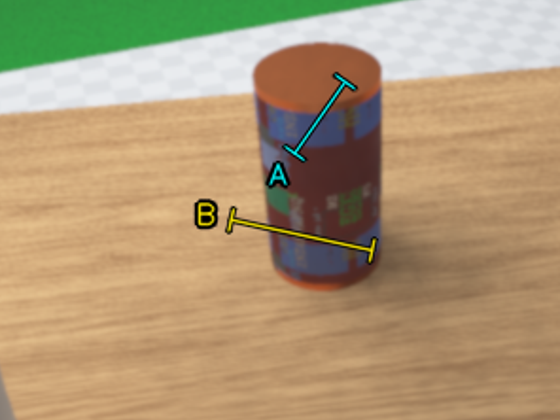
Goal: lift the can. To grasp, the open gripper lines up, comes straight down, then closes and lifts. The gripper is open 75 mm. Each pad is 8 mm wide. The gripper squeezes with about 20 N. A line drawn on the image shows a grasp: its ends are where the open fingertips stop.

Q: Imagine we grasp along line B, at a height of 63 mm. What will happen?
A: The fingers miss it, and close on air.
